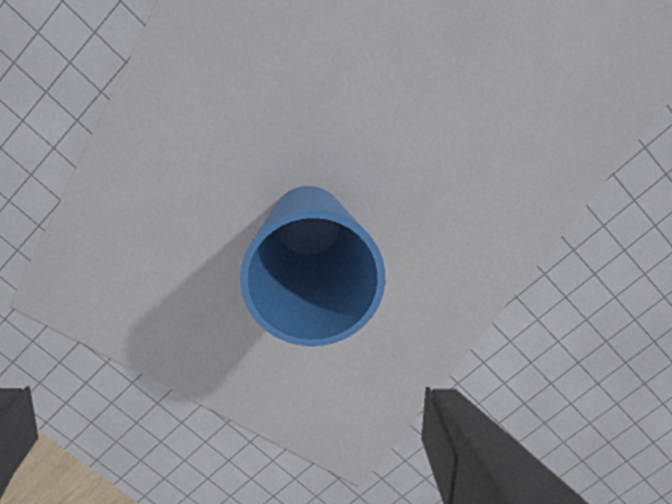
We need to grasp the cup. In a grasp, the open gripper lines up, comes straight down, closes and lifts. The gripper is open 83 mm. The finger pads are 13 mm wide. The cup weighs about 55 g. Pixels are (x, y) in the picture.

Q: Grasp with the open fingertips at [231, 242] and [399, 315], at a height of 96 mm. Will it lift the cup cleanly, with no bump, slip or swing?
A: Yes.
